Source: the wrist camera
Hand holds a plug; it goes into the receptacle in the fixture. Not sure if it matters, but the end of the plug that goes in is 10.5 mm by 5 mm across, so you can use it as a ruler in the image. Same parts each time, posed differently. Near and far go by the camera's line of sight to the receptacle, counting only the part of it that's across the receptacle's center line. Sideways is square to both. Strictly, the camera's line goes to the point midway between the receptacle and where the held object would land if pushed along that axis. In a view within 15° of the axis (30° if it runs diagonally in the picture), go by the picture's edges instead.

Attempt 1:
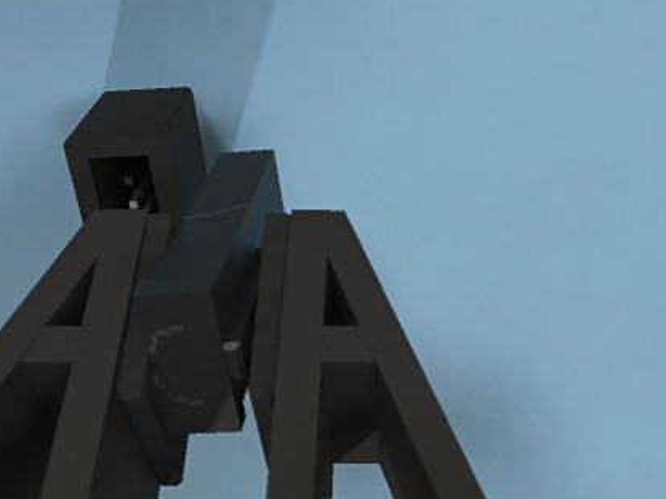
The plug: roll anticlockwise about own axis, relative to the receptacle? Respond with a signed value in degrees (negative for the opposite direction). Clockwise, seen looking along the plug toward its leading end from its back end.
1.9

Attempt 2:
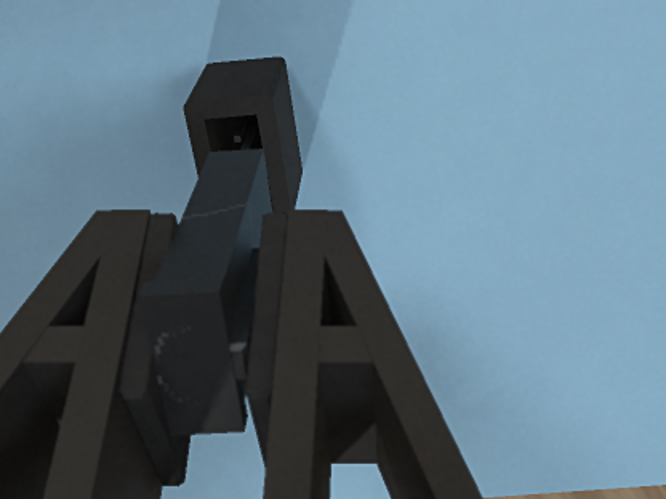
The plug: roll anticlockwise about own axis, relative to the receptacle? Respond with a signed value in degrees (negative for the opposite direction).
-1.9

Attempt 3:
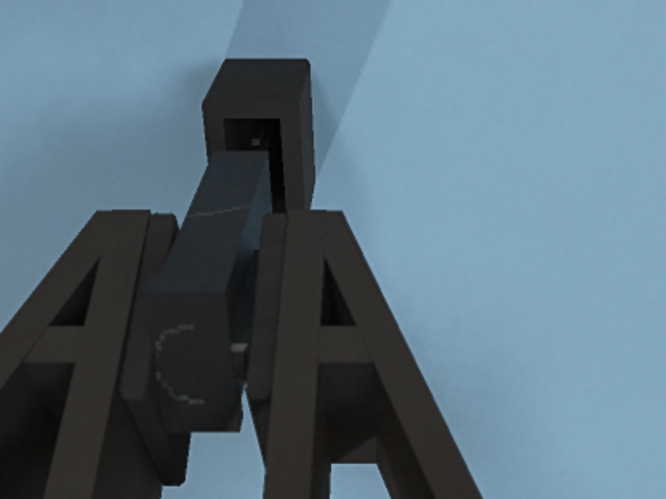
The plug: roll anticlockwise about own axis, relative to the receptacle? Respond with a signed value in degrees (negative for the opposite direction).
0.0

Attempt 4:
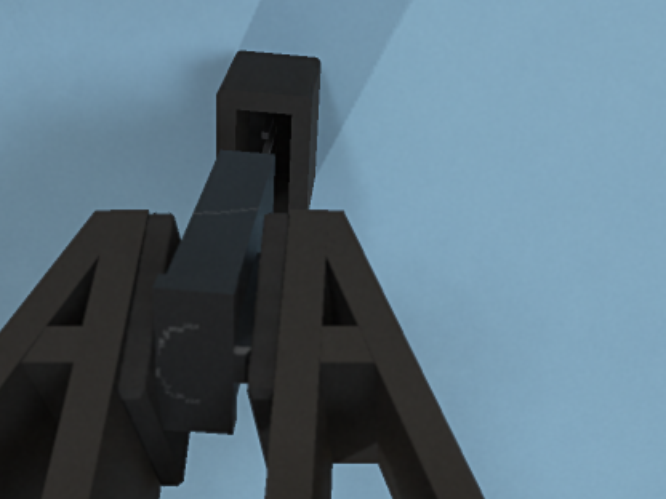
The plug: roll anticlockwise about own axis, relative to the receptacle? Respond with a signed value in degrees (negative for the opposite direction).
0.0

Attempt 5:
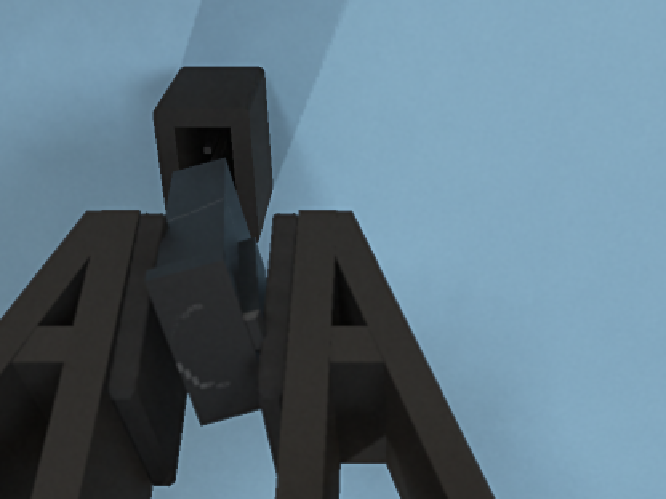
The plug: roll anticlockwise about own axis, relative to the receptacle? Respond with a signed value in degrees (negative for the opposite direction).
12.7

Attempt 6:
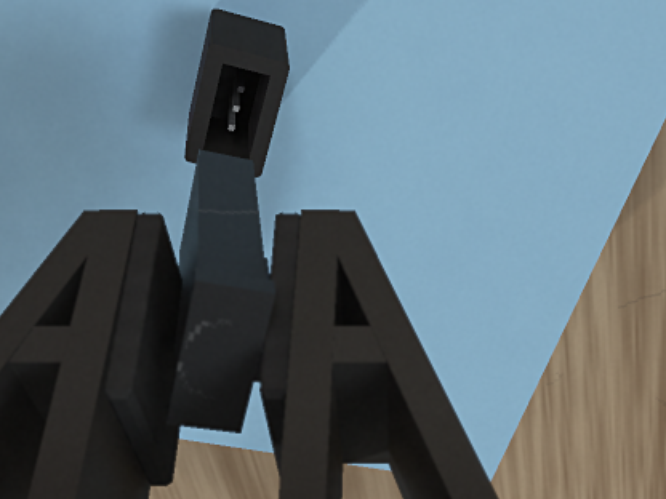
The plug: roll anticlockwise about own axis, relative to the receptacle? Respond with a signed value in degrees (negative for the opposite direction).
1.4

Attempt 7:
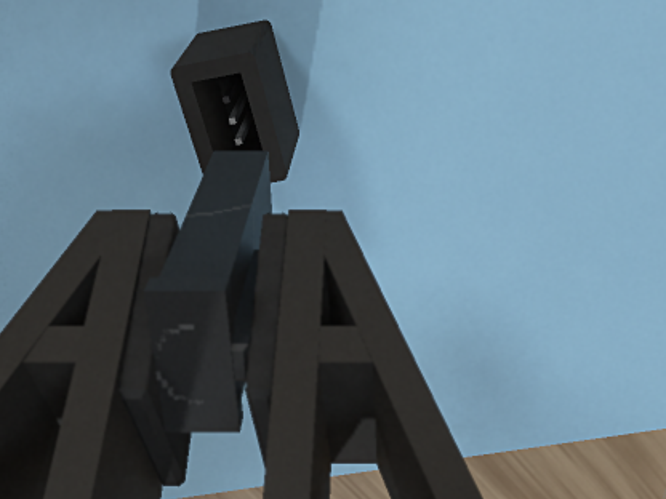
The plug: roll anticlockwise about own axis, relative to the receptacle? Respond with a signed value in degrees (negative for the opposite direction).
-11.3

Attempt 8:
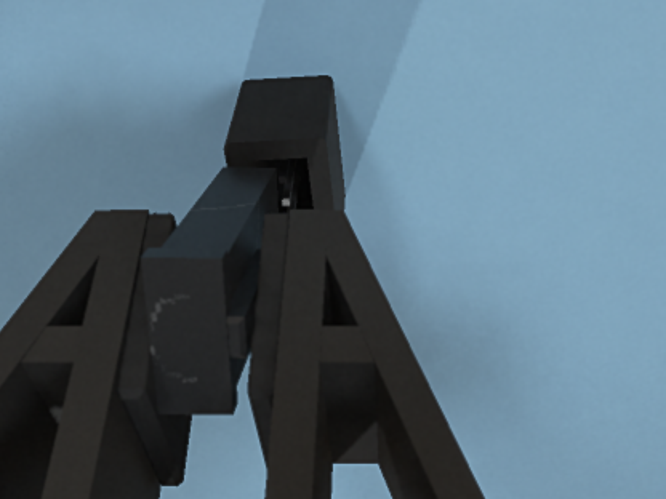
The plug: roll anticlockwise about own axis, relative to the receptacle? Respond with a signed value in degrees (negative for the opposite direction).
-3.4
